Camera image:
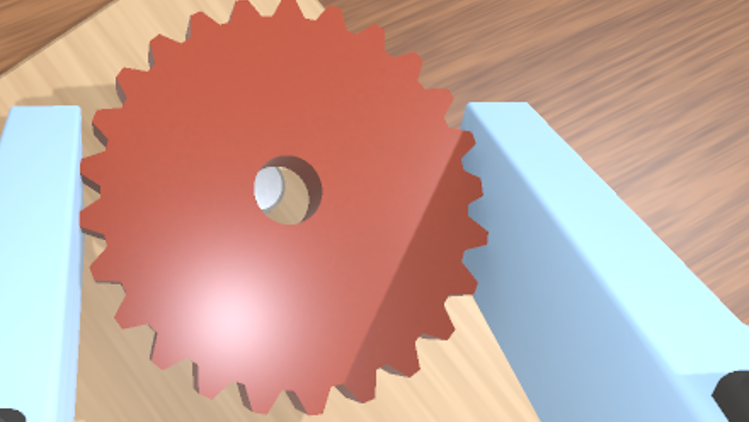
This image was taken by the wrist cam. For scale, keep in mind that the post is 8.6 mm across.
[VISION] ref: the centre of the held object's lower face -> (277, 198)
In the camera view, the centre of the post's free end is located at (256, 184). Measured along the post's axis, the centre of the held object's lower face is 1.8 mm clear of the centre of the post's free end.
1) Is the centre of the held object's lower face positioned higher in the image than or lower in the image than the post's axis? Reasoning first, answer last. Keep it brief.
Leading end at (277, 198), post at (256, 184)
Gap along the axis ≈ 1.8 mm
Pushed straight on, it lands at (274, 200)
Its miss has a component of 15.8 px down in the image
Scale that way ≈ 6.95 px/mm
Offset = 15.8 / 6.95 = 2.3 mm
Answer: Lower
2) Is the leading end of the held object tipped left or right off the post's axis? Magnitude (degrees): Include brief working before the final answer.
Leading end at (277, 198)
10 mm back along its center line: (291, 187)
If it were straight, that would be at (291, 187)
The difference has a component of 0.0 px left
At about 7.59 px/mm, that's 0.0 / 7.59 = 0.0 mm
Its back end leans asin(0.0 / 10) = 0° that way
Answer: 0 deg
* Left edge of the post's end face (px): (231, 183)
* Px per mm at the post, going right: 6.8
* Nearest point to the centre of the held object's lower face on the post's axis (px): (258, 182)
